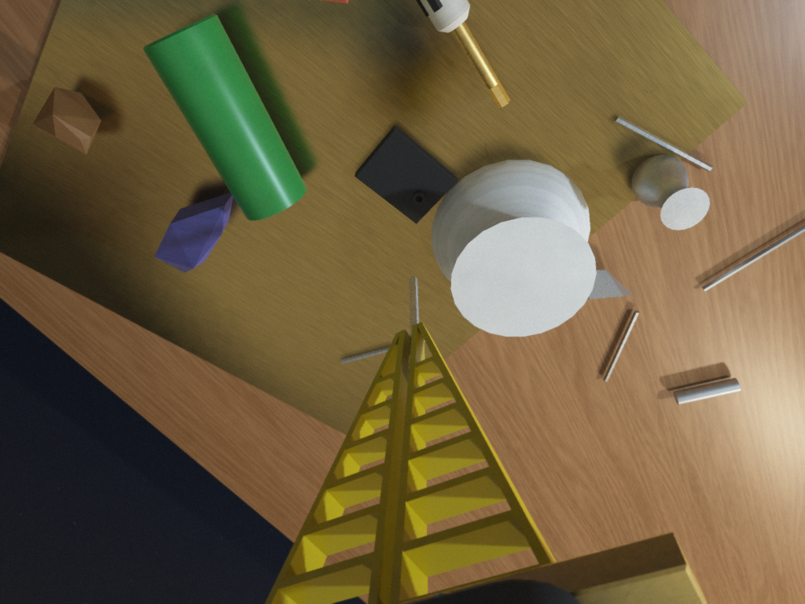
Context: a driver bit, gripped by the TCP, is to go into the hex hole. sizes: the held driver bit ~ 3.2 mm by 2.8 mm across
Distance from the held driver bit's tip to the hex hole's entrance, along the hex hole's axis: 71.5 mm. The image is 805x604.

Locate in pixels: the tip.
(413, 278)
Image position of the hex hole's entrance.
(419, 199)
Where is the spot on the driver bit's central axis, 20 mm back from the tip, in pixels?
(414, 313)
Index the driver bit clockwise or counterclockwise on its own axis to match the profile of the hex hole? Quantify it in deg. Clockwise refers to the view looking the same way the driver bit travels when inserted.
Unclear from this view: somewhere between 6° counterclockwise and 46° counterclockwise. A closer look or another angle would help.
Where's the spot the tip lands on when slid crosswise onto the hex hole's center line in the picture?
(419, 278)
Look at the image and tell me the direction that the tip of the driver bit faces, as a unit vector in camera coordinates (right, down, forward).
[0.00, -0.66, 0.75]
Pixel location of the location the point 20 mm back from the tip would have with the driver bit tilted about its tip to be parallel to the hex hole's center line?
(412, 309)
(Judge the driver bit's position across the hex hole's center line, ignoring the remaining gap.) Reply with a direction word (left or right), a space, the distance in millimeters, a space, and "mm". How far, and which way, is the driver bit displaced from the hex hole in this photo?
left 2.3 mm
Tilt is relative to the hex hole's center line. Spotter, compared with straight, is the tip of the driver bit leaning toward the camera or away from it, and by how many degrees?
Toward the camera, 5°
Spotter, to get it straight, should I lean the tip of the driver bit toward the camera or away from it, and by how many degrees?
Away from the camera, 5°
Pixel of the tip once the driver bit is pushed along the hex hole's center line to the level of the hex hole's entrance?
(414, 199)
